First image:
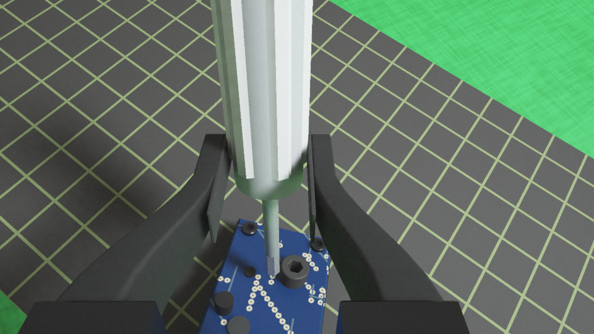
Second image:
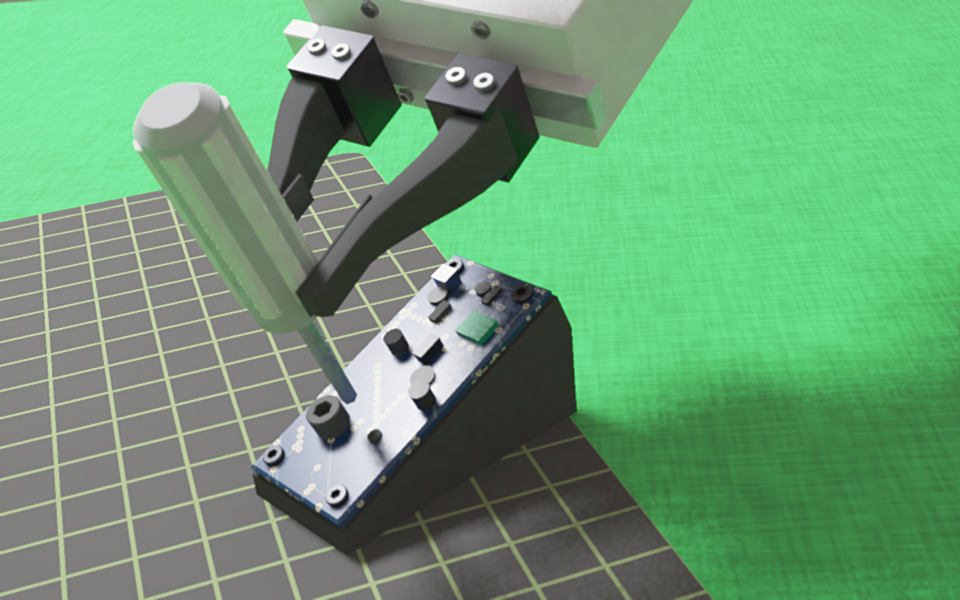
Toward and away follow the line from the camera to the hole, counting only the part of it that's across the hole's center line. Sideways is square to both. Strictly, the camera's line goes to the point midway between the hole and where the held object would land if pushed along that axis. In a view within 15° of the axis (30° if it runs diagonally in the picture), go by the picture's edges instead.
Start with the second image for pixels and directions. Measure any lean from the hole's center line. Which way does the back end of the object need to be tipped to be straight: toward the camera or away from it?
The back end needs to be tipped away from the camera.
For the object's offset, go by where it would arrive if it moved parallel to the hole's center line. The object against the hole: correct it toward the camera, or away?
away
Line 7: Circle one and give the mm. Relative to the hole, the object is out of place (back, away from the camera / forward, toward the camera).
Forward, toward the camera, 5.1 mm
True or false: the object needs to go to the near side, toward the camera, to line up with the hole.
False
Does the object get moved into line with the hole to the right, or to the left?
left
